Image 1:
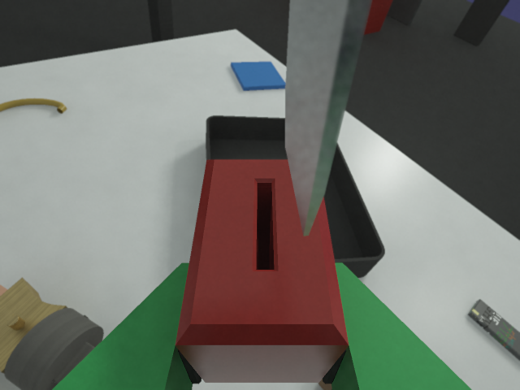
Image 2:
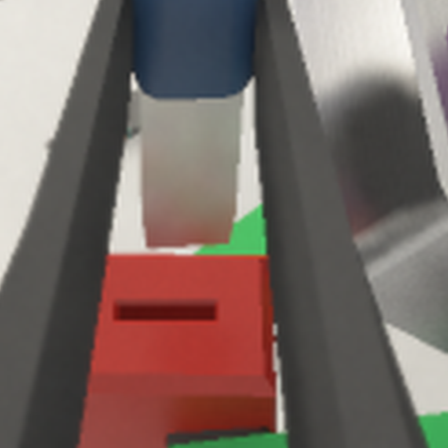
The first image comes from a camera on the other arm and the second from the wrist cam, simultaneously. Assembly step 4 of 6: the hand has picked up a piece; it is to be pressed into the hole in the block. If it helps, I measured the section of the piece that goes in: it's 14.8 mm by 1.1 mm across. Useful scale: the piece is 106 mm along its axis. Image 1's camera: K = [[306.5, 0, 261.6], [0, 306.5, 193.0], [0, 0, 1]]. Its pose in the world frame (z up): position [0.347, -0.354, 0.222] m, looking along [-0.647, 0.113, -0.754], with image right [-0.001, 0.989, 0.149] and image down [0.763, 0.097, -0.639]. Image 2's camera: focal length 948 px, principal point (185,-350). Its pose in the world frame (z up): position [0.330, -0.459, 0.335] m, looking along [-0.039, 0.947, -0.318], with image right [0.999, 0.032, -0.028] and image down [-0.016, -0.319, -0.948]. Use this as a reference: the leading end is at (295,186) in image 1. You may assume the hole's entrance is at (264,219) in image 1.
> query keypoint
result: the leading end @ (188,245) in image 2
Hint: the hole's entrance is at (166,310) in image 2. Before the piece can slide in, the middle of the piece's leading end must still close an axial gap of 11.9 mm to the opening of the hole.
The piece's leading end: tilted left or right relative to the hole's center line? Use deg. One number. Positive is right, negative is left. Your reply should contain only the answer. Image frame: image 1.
0
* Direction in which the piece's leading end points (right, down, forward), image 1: [0.01, 0.61, 0.79]
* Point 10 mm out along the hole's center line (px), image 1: (265,174)
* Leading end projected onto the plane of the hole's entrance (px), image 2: (190,288)
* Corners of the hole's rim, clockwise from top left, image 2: (117,302), (215,303), (215,319), (115,318)
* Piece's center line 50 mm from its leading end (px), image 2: (193,26)

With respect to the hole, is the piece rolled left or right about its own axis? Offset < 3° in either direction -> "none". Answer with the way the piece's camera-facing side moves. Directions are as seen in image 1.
Right

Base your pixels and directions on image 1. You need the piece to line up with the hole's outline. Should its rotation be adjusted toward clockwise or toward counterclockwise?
It should be adjusted toward clockwise.

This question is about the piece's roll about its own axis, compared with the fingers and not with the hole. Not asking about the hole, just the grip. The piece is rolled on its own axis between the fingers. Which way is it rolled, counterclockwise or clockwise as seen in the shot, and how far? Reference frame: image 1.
Counterclockwise, 5°

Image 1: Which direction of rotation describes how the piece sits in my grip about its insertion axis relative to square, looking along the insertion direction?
Counterclockwise
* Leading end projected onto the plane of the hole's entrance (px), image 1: (288,241)

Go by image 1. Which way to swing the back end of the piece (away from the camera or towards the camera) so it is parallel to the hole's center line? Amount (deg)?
Away, 3°

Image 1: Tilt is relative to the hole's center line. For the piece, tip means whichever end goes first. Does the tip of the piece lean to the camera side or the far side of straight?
It leans to the far side, by 3°.
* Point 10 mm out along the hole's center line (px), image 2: (163,274)

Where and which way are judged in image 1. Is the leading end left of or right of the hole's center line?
Right

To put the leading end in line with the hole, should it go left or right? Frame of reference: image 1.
Left

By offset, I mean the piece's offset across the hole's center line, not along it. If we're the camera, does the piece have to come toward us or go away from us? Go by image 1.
away from us
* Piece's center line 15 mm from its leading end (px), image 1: (310,63)
